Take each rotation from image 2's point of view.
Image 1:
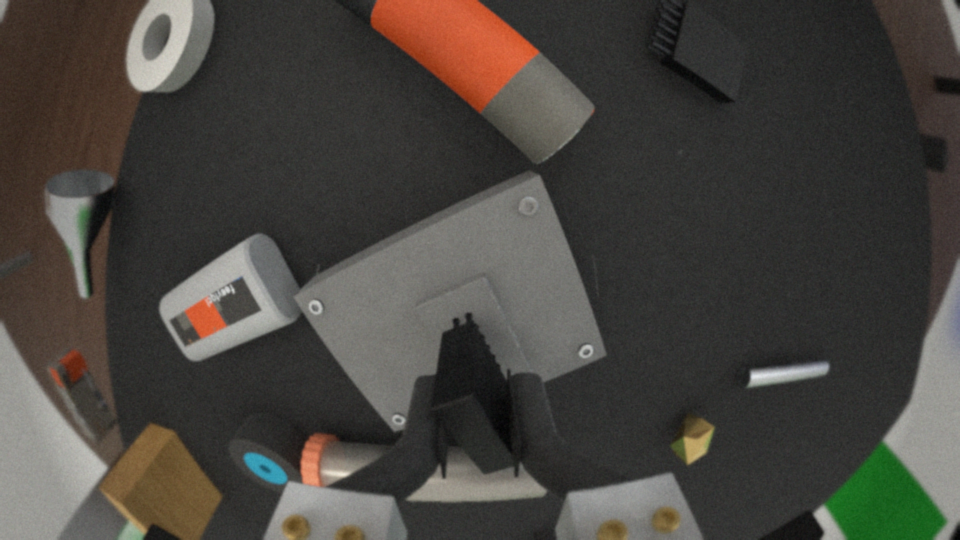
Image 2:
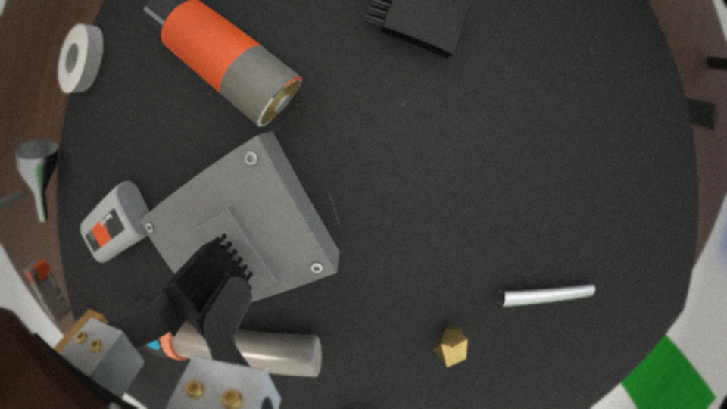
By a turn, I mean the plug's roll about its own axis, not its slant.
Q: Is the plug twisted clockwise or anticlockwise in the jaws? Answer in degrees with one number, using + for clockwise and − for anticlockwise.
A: -24
